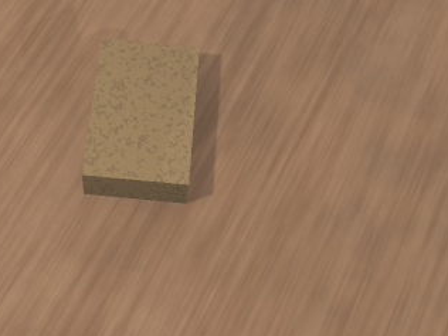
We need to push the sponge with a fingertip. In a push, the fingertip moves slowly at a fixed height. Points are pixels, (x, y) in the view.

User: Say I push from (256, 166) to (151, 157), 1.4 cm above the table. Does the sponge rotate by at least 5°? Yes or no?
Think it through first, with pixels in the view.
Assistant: In the view, it goes mostly left.
The center of mass is at (142, 118).
The push's line passes below the center of mass.
Pushing left, below the center of mass, turns it clockwise.
Answer: Yes
